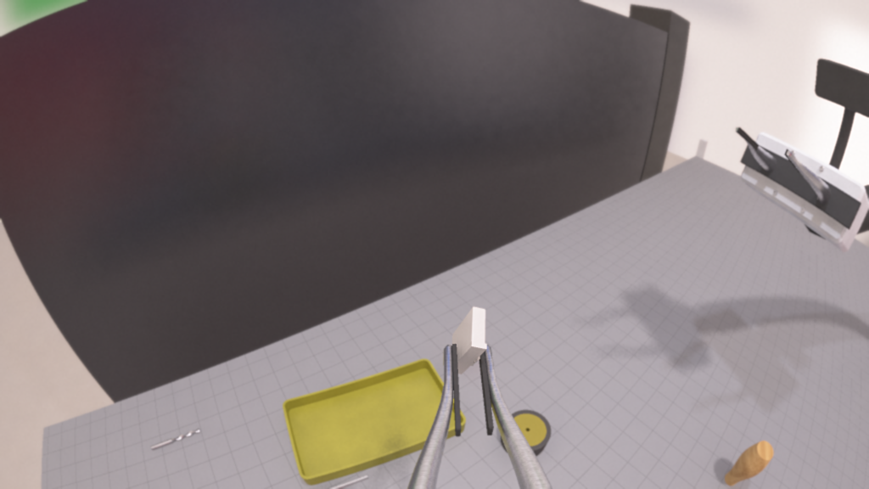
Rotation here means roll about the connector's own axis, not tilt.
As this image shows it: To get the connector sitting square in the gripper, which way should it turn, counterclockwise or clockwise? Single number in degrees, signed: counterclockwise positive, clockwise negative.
17

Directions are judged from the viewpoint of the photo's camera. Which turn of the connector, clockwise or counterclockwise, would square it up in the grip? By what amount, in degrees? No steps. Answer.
Counterclockwise, 17°

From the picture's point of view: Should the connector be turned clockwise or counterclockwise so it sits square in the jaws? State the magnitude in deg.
Counterclockwise, 17°
